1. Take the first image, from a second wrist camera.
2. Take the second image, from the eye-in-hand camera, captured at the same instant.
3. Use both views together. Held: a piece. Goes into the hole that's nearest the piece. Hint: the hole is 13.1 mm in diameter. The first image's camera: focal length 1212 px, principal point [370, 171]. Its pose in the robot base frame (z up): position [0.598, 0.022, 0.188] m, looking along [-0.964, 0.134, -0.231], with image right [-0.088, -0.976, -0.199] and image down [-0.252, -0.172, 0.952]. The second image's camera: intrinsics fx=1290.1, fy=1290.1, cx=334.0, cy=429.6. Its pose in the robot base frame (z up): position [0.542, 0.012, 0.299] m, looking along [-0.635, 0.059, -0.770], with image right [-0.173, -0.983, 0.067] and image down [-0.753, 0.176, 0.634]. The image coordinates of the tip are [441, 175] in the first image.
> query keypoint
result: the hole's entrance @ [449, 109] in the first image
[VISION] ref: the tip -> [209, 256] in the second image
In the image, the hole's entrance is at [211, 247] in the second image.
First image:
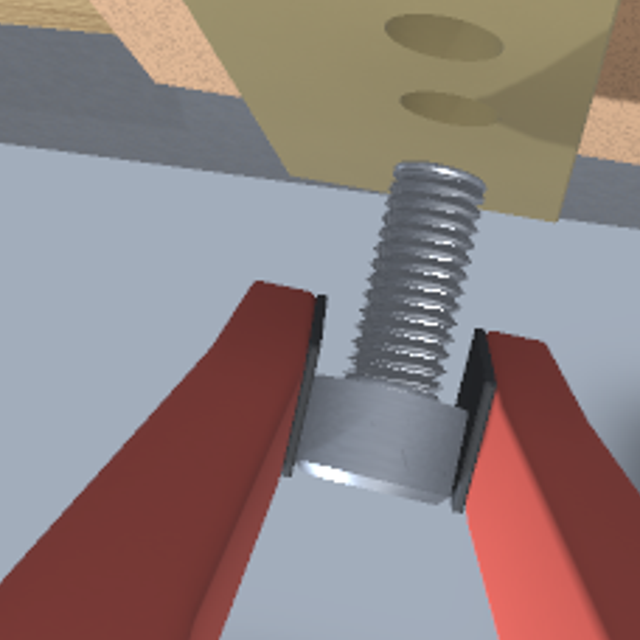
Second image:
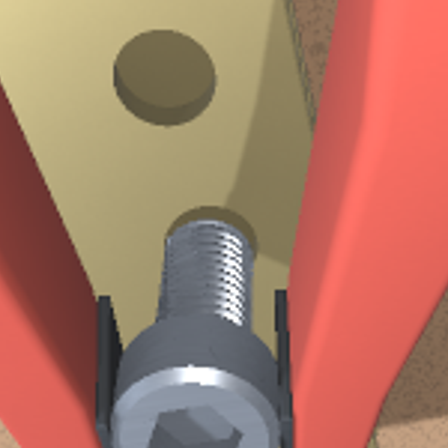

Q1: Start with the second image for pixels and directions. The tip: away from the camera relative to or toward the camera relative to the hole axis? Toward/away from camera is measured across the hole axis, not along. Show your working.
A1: The second image: tip at [209, 256], hole at [211, 247]
The first image: tip at [441, 175], hole at [449, 109]
Let g be the gap along the axis, d the offset away from the second image's camera, and s the offset to the right in the second image
s ≈ -0.3 mm
In the second image it looks 1.2 mm out along the axis: 0.52 g + 0.85 d = 1.2
In the first image it looks 8.1 mm out along the axis: 0.96 g + 0.29 d + 0.05 s = 8.1
Solving: g = 9.8 mm, d = -4.6 mm
So: toward
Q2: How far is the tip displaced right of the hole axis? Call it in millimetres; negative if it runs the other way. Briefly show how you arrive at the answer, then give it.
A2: Tip at [209, 256], hole at [211, 247]
Gap along the axis ≈ 9.9 mm
Pushed straight in, it lands at [209, 218]
Its miss has a component of 1.9 px left
Scale that way ≈ 7.26 px/mm
Offset = 1.9 / 7.26 = 0.3 mm
So: -0.3
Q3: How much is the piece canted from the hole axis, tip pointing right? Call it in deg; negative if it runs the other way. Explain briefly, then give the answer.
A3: Tip at [209, 256]
30 mm back along its center line: [198, 396]
If it were straight, that would be at [207, 396]
The difference has a component of 9.1 px left
At about 8.85 px/mm, that's 9.1 / 8.85 = 1.0 mm
Its rear end leans asin(1.0 / 30) = 2° that way, so its tip points right
So: +2
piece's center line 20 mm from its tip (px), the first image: [403, 335]
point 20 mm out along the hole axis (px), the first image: [420, 261]
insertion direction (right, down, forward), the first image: [0.20, -0.95, 0.23]
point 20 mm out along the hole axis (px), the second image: [210, 329]
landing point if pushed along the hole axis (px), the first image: [455, 99]
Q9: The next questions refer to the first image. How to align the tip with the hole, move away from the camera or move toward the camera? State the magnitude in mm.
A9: away, 4.6 mm
